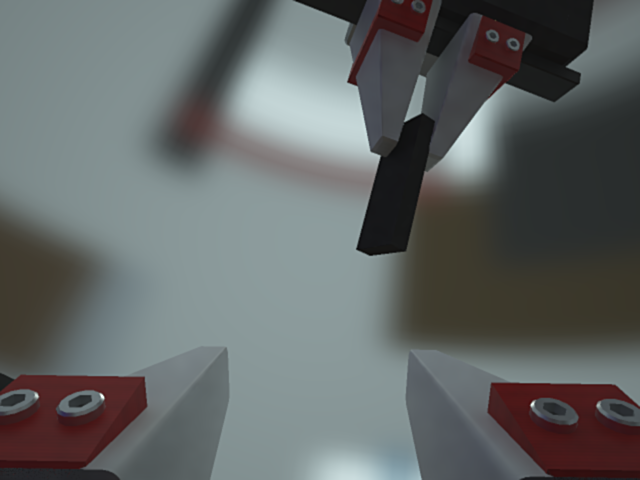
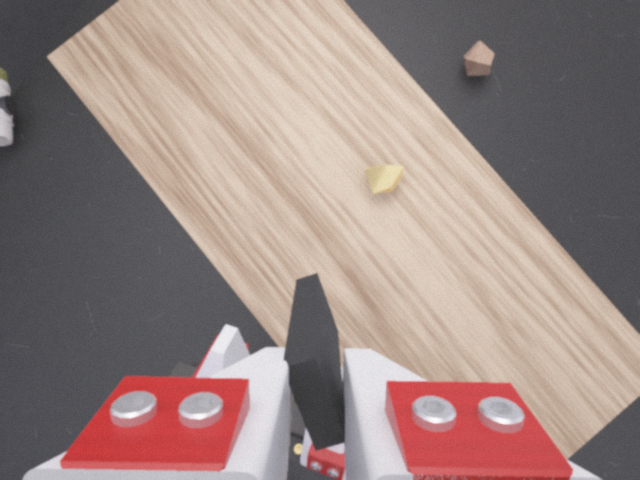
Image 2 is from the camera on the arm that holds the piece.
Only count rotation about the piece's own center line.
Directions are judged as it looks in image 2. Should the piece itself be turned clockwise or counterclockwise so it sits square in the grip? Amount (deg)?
Clockwise, 20°
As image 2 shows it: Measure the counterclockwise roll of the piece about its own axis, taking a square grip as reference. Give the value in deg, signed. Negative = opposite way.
20
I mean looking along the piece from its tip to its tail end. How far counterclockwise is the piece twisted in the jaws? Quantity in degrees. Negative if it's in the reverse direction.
-20
